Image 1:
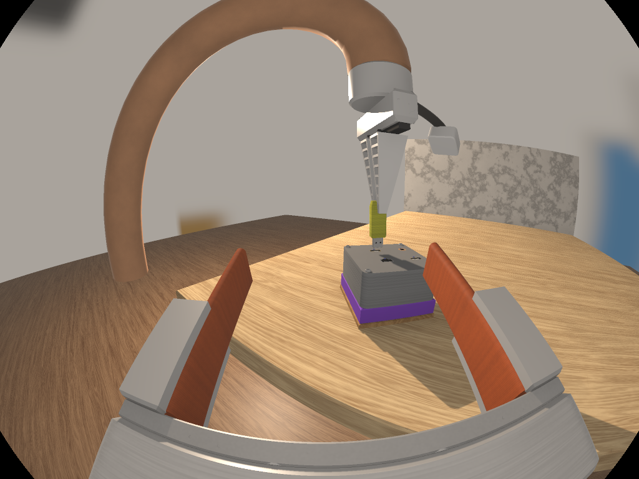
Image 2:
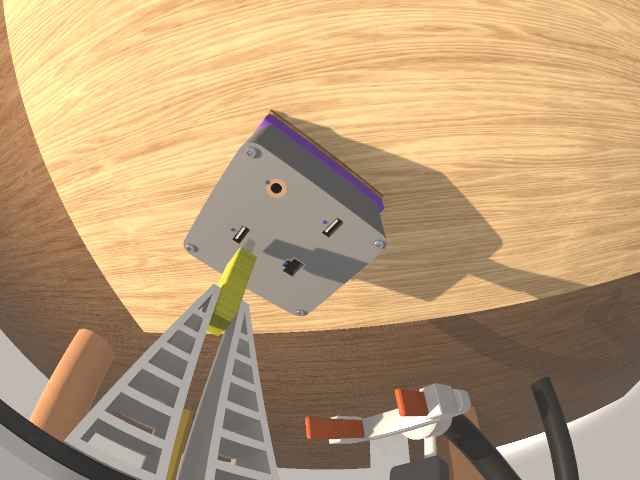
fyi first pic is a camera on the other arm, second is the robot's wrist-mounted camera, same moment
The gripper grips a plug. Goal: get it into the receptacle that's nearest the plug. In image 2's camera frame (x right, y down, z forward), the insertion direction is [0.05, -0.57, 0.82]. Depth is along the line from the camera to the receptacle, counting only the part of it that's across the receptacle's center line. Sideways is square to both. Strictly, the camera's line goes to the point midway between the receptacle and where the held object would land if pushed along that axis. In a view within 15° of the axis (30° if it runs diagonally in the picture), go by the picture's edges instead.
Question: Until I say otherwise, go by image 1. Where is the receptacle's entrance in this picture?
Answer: (375, 250)
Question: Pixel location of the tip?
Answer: (377, 247)
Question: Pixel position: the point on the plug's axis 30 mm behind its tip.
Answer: (377, 221)
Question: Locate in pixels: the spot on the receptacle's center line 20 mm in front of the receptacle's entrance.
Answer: (376, 234)
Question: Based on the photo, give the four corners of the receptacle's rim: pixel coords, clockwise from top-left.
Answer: (369, 250), (379, 249), (380, 251), (371, 251)
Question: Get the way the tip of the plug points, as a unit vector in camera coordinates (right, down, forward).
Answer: [0.04, 0.97, 0.24]
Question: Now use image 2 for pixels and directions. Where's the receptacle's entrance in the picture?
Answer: (241, 234)
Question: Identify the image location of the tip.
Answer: (247, 247)
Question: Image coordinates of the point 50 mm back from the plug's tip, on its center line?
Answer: (218, 318)
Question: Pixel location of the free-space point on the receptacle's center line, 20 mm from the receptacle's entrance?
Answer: (230, 256)
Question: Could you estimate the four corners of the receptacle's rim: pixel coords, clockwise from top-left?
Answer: (242, 224), (250, 229), (239, 244), (232, 239)
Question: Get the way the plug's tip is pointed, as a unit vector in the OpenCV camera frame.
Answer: [0.07, -0.59, 0.80]
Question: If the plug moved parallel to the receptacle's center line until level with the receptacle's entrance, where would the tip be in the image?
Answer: (250, 240)
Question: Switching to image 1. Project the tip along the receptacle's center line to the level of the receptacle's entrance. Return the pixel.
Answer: (377, 252)
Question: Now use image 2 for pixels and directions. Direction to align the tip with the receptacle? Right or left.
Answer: Left
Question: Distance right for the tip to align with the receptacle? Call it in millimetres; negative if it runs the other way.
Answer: -6
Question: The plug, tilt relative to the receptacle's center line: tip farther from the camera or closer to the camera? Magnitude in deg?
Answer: Closer, 2 degrees
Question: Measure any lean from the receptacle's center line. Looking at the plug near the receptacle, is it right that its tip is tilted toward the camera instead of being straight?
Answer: Yes
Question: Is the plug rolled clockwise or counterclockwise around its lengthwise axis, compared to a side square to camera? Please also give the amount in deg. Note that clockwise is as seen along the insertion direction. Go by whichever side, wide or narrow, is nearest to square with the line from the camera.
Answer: Clockwise, 12 degrees
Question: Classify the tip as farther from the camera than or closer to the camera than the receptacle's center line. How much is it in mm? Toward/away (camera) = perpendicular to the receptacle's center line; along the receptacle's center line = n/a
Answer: Farther, 1 mm
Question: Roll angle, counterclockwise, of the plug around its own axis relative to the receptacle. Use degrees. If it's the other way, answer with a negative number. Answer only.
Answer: 0
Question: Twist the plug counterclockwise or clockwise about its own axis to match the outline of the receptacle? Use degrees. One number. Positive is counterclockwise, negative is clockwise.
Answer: 0
